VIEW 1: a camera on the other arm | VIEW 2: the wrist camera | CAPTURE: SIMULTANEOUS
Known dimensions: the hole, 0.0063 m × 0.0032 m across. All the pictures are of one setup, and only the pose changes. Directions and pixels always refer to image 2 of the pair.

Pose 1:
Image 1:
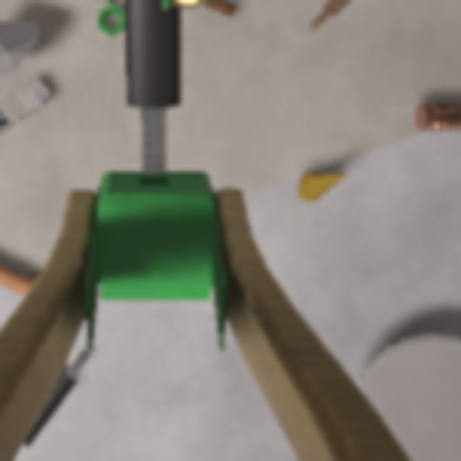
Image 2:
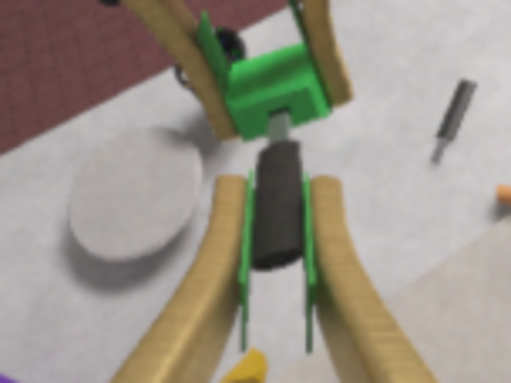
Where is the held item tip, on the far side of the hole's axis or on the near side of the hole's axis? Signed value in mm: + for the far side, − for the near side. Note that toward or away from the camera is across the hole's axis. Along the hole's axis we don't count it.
0.0
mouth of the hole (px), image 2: (279, 114)
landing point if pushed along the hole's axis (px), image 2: (279, 114)
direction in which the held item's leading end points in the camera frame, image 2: [0.01, -0.38, 0.92]

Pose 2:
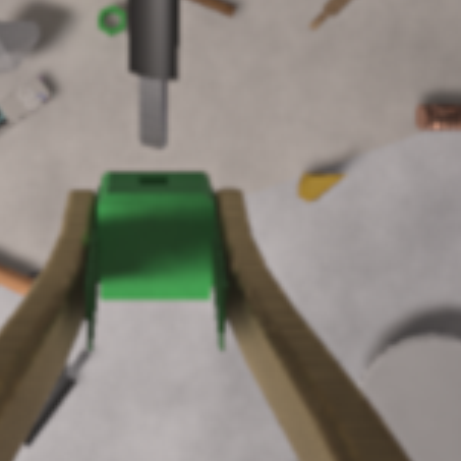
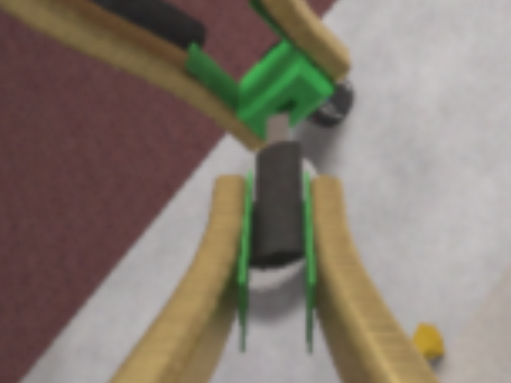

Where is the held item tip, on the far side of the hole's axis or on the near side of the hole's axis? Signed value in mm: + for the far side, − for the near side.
-2.4
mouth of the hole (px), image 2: (287, 108)
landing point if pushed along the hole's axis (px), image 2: (279, 100)
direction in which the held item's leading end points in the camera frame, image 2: [0.01, -0.38, 0.92]

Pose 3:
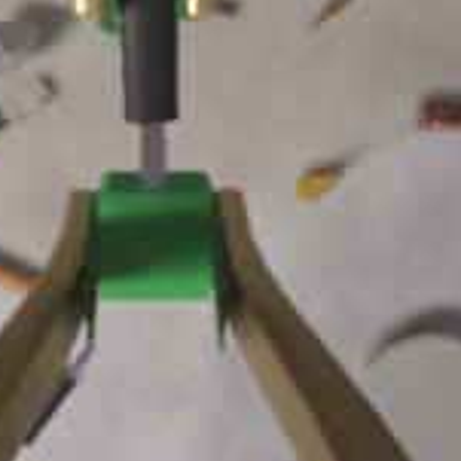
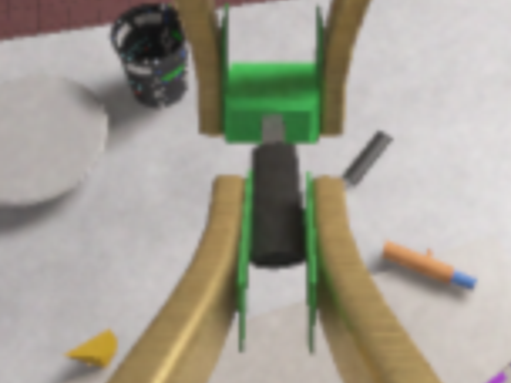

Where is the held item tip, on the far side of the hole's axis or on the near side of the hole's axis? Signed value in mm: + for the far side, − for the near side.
-2.9
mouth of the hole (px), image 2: (273, 127)
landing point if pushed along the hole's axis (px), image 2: (272, 118)
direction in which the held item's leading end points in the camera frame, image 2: [-0.02, -0.38, 0.92]

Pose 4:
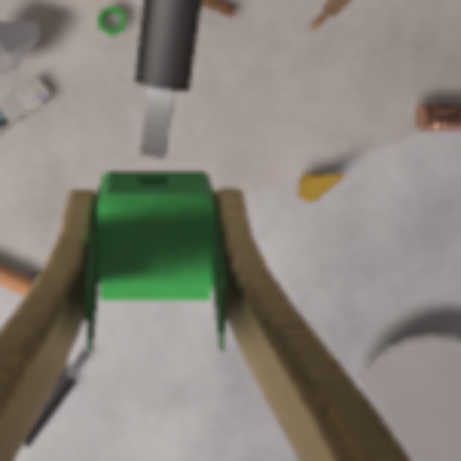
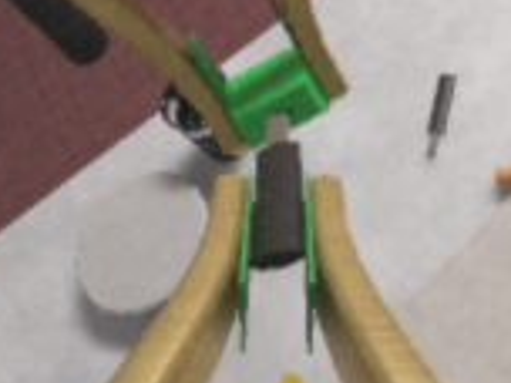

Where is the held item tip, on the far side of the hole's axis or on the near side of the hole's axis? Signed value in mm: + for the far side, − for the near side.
-3.4
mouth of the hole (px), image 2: (281, 115)
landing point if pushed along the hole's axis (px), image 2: (276, 106)
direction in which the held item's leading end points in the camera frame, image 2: [0.01, -0.38, 0.92]

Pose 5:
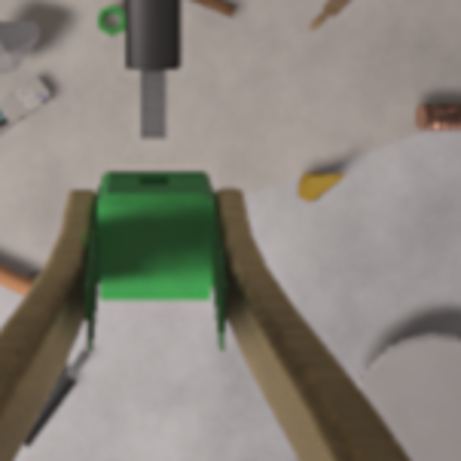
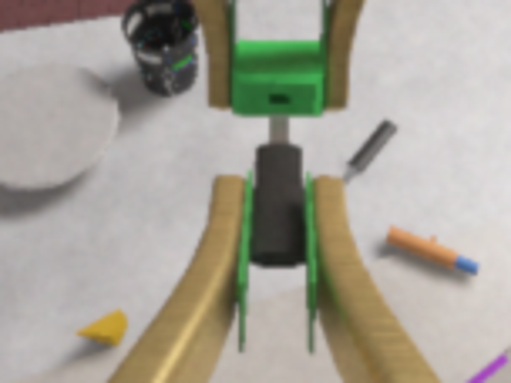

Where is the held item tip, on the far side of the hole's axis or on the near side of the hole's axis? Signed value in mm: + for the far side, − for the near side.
0.0
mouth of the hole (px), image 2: (279, 100)
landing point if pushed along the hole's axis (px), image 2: (279, 100)
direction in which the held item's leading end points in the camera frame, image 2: [0.01, -0.38, 0.92]
